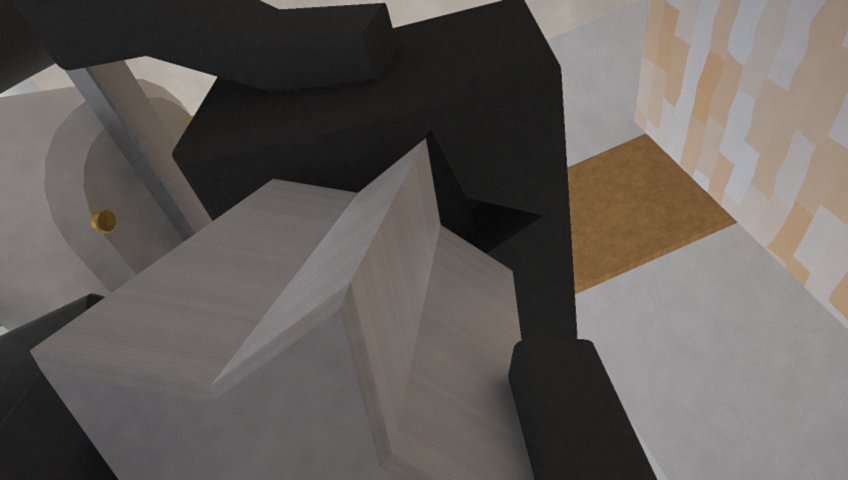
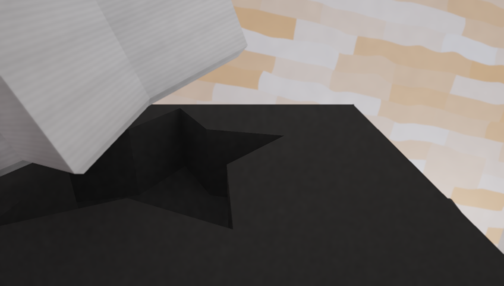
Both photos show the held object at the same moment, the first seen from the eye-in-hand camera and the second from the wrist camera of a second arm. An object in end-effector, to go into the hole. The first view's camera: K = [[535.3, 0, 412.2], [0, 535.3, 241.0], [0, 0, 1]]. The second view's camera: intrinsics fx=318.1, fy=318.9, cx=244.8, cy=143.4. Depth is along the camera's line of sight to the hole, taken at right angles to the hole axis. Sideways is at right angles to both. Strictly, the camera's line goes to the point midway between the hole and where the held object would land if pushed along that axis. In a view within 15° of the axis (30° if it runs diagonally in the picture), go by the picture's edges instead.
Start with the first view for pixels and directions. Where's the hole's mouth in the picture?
(418,239)
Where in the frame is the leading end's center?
(381,258)
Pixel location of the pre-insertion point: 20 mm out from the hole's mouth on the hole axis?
(421,326)
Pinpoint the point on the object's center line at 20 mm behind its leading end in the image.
(354,319)
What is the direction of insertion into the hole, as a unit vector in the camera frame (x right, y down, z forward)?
[-0.02, -0.66, 0.75]
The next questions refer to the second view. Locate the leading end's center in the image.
(98,113)
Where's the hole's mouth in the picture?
(153,153)
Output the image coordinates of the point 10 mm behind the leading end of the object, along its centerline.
(50,39)
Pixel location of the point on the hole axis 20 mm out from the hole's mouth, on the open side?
(134,15)
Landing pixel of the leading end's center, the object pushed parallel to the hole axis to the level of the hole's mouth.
(109,170)
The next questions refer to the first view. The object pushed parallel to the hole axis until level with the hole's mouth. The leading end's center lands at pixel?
(382,225)
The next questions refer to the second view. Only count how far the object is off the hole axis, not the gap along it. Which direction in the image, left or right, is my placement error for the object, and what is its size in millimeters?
Left, 6 mm
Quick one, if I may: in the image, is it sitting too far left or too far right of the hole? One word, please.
left
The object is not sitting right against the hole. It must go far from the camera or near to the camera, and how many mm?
Far from the camera, by 3 mm.
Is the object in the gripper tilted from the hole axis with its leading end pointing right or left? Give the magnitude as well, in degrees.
21 degrees right
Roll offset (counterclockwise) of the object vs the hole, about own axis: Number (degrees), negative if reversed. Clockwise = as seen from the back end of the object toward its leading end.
-15
